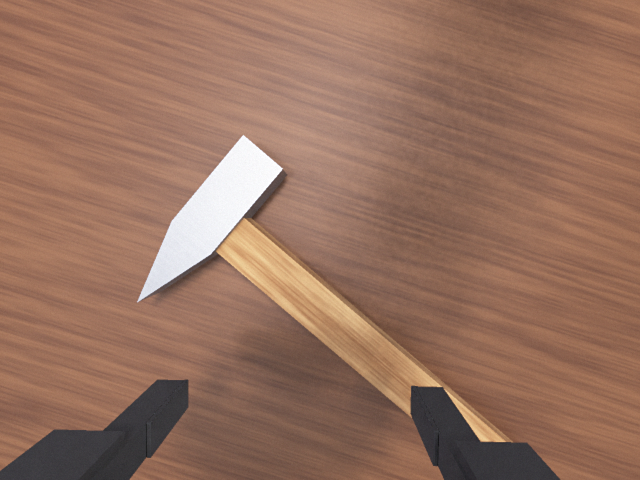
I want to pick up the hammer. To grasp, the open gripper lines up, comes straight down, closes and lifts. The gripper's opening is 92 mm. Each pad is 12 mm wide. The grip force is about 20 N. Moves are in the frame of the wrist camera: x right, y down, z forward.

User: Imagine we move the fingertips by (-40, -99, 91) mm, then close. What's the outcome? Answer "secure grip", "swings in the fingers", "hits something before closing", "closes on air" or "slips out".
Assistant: swings in the fingers

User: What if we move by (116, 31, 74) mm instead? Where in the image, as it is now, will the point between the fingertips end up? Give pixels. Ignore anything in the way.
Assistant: (497, 397)

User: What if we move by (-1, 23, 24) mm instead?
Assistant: (298, 424)

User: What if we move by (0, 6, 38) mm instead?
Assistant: (303, 377)

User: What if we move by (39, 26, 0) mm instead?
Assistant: (392, 458)

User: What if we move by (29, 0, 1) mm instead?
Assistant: (368, 395)

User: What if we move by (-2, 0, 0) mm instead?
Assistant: (293, 396)
